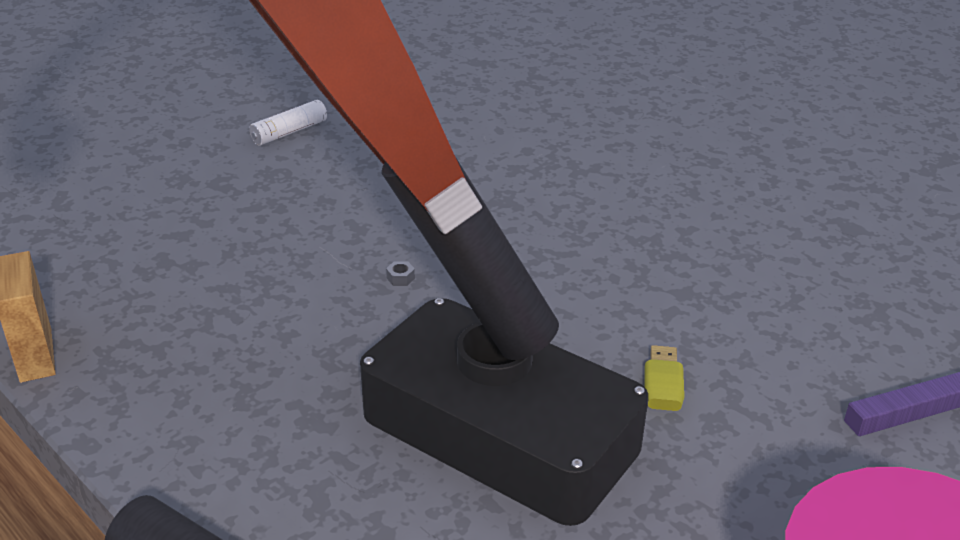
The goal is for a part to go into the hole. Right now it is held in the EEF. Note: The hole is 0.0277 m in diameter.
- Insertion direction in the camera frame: [-0.01, 0.81, 0.59]
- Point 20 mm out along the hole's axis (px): (495, 306)
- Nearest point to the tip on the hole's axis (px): (495, 329)
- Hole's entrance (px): (494, 343)
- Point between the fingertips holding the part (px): (446, 206)

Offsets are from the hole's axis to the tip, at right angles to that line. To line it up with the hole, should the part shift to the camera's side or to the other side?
the other side

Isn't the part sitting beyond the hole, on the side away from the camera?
No
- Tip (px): (529, 337)

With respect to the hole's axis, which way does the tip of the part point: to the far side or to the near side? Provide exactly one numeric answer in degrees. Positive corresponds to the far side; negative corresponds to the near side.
-4
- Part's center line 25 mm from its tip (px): (501, 292)

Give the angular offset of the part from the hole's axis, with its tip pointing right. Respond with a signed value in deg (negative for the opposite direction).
30

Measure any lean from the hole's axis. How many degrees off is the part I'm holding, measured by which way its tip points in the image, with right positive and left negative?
30°
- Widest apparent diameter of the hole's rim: 64 px
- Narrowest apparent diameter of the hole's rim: 41 px
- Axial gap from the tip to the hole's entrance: 0.0081 m
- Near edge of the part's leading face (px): (528, 356)
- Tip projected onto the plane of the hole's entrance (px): (529, 351)
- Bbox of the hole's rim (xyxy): [462, 323, 527, 364]
